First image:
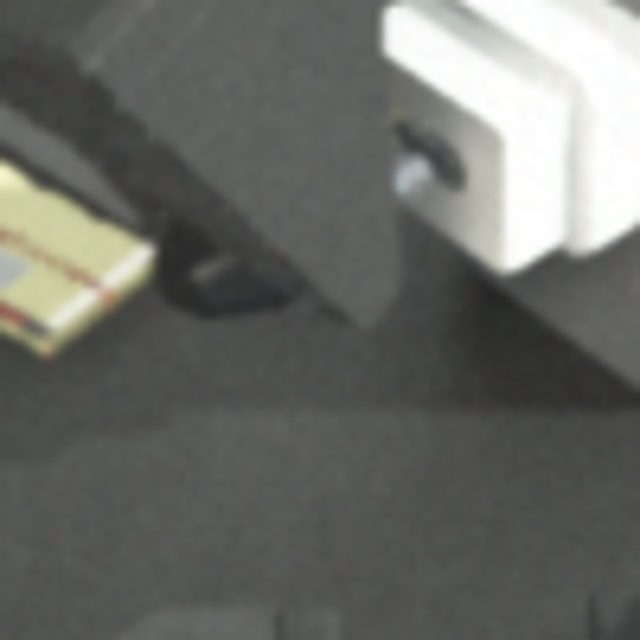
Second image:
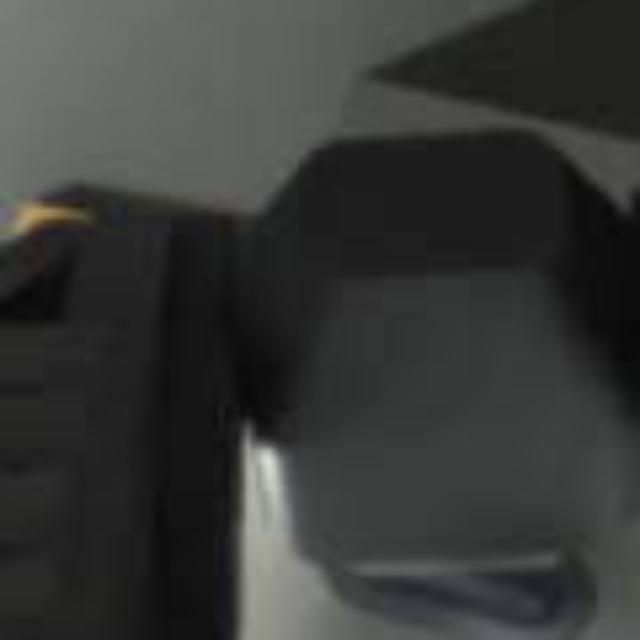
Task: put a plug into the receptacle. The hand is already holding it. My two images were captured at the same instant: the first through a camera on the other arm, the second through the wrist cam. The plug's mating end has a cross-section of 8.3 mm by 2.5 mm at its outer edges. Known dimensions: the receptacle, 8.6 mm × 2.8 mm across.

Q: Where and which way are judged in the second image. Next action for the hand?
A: Turn the plug 21° clockwise, as seen from its back end. Then guide it straight in.
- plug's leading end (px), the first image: [404, 163]
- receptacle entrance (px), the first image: [426, 150]
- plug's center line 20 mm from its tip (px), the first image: [218, 265]
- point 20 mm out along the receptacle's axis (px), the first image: [244, 250]
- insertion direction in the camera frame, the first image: [0.79, -0.47, 0.40]
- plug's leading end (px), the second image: [454, 544]
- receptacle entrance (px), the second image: [456, 574]
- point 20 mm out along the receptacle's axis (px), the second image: [428, 321]
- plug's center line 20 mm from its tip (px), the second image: [436, 272]
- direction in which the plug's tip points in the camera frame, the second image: [0.10, 0.55, 0.83]
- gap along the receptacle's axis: 2.5 mm
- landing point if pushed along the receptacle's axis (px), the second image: [457, 572]
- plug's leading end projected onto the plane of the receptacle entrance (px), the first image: [426, 151]
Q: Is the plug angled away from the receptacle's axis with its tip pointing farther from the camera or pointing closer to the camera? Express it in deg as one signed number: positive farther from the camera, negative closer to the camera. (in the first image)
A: -1
